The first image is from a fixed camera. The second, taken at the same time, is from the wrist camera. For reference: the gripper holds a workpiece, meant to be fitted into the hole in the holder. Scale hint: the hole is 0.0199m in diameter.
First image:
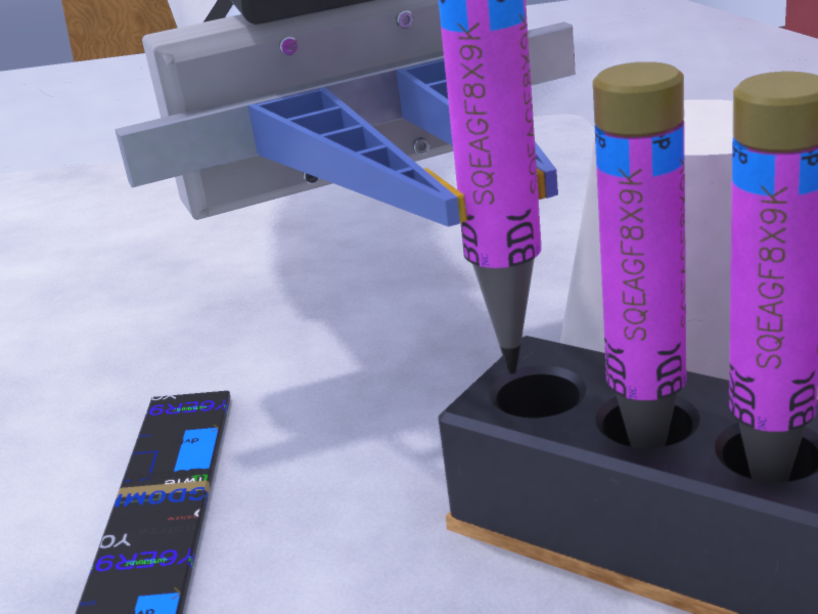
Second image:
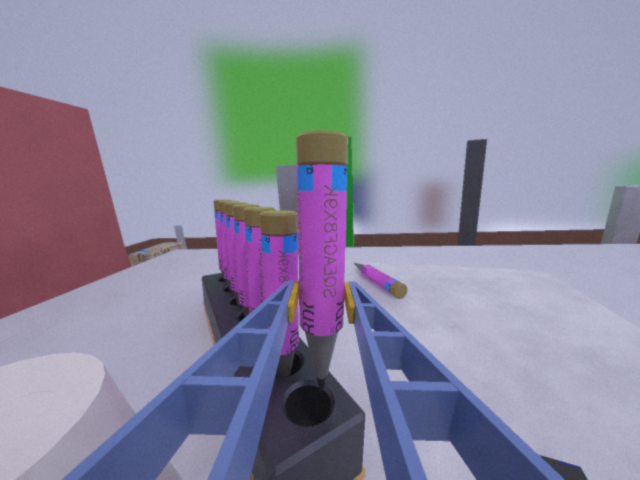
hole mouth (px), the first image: (537, 390)
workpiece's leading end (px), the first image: (512, 372)
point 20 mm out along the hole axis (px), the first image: (531, 317)
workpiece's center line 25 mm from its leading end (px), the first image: (504, 276)
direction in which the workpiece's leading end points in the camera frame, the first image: [0.11, 0.88, 0.46]
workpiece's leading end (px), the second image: (321, 389)
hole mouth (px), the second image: (308, 400)
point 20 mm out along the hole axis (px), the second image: (308, 360)
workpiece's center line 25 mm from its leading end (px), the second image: (321, 337)
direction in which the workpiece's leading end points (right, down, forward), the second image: [0.00, 0.98, 0.21]
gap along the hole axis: 6.6 mm
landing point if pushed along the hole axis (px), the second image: (321, 403)
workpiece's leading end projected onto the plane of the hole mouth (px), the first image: (514, 396)
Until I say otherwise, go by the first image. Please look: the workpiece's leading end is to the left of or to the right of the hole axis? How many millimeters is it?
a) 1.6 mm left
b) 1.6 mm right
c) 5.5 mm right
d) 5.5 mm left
d
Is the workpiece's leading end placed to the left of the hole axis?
yes
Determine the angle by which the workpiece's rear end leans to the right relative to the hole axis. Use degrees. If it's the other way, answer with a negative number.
0
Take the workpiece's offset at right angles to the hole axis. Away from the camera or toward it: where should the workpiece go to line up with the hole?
Away from it
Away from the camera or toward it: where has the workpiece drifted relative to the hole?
Toward it
